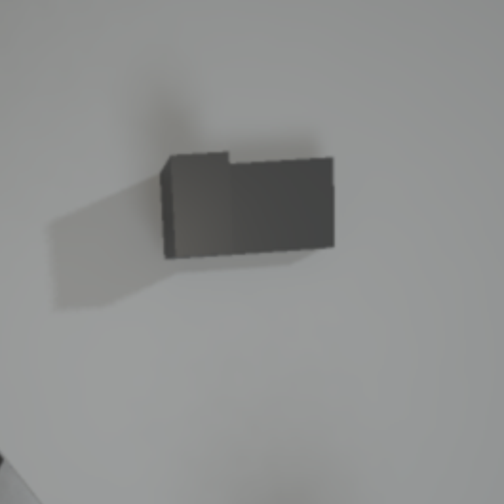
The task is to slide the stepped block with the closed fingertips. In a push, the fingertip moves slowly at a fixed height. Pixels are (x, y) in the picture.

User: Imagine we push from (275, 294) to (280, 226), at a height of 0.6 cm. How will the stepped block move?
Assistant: It slides, and turns counterclockwise by about 20° (seen from above).
